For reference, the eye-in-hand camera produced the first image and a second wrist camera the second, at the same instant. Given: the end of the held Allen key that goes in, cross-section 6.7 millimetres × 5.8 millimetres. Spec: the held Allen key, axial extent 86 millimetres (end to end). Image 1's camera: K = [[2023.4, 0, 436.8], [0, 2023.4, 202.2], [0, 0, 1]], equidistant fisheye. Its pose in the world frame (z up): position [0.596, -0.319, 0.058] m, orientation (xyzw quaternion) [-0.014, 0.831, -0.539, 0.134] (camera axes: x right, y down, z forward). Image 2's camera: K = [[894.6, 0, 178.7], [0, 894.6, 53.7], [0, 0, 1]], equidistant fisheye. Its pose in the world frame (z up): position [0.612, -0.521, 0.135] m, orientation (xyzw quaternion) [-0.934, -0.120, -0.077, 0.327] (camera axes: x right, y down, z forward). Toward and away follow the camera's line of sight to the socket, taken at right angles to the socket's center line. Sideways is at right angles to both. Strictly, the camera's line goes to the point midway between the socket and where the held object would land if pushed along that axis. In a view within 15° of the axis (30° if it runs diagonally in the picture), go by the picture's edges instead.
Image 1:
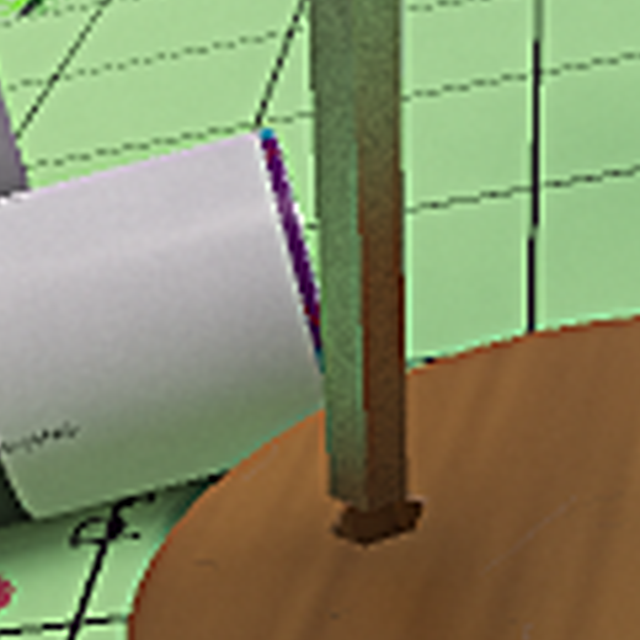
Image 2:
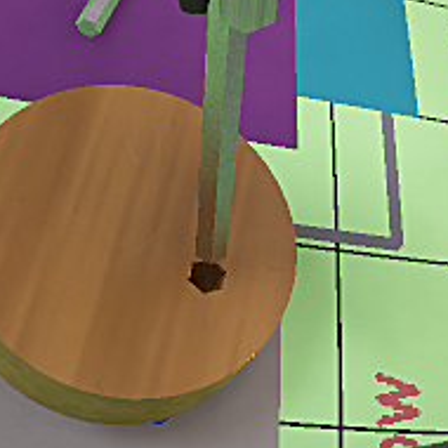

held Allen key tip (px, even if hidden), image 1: (368, 485)
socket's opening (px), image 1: (378, 516)
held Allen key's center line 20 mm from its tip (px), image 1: (362, 267)
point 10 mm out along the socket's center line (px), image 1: (349, 404)
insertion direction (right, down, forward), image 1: [0.21, 0.90, 0.38]
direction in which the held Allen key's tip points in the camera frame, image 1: [0.00, 0.83, 0.56]
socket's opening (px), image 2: (206, 275)
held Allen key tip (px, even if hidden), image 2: (210, 251)
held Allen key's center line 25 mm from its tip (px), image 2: (217, 166)
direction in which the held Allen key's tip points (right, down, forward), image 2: [-0.02, 0.75, 0.66]
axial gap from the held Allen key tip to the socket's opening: 0.0047 m
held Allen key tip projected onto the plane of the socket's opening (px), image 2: (204, 260)
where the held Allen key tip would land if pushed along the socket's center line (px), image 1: (382, 537)
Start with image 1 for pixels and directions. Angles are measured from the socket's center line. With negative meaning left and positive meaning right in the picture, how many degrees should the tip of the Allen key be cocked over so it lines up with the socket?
9.7°
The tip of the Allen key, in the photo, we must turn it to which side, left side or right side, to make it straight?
right
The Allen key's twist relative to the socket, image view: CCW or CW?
CCW
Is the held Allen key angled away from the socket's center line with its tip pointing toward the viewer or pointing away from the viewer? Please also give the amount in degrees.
away, 12.8°
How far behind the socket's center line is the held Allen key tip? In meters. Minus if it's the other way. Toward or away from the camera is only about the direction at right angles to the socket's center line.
-0.0032
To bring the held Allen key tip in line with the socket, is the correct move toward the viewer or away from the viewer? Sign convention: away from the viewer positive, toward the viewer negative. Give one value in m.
0.0032
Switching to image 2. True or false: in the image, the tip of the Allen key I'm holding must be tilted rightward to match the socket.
False
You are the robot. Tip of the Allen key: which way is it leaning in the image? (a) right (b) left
a
